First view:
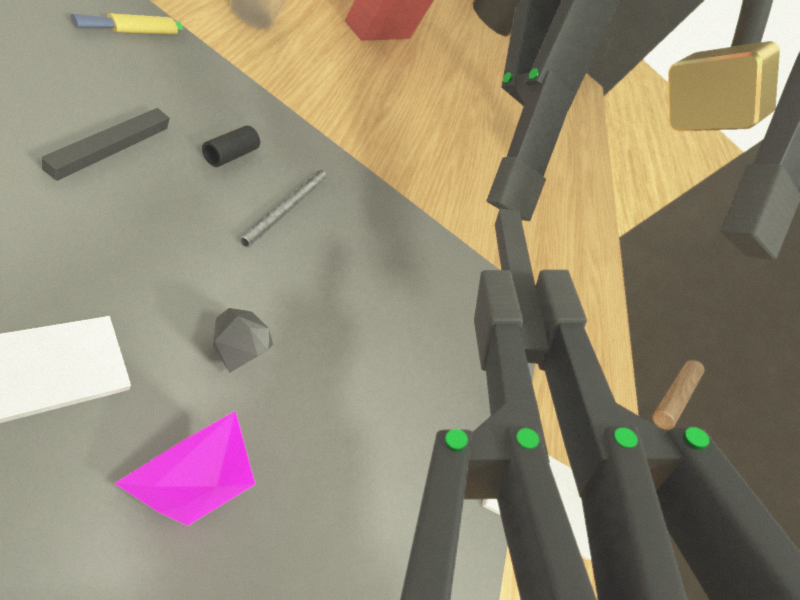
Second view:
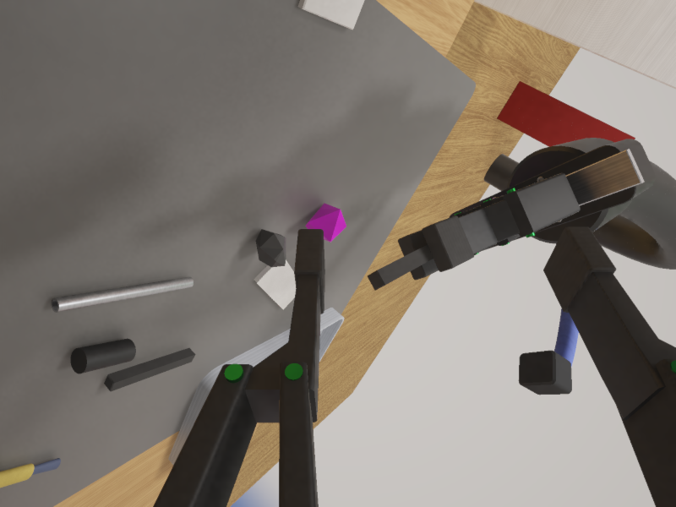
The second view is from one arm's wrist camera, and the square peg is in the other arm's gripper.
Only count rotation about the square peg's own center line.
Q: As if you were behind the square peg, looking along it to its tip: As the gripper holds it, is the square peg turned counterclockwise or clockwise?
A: clockwise
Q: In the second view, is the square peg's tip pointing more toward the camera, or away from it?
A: toward
